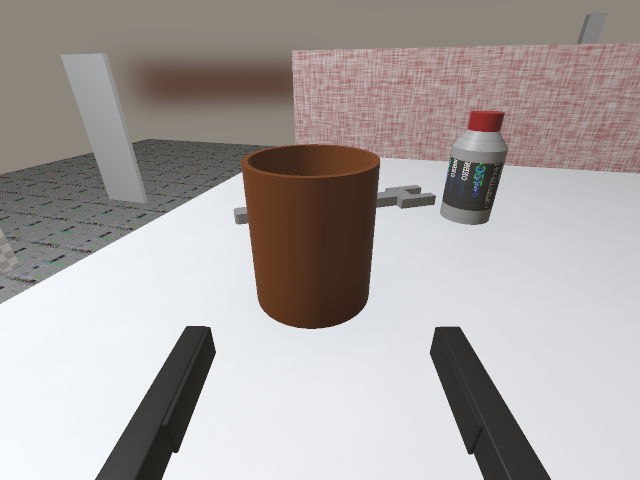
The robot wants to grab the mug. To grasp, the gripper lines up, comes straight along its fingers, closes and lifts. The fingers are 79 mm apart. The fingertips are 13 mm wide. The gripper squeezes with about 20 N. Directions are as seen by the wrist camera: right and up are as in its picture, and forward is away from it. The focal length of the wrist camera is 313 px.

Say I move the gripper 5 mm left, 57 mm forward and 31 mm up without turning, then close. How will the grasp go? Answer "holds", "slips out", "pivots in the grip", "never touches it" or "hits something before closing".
slips out

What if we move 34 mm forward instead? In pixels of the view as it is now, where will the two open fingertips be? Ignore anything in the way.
(238, 316) and (405, 316)

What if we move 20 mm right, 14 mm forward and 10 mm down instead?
(273, 352) and (468, 352)
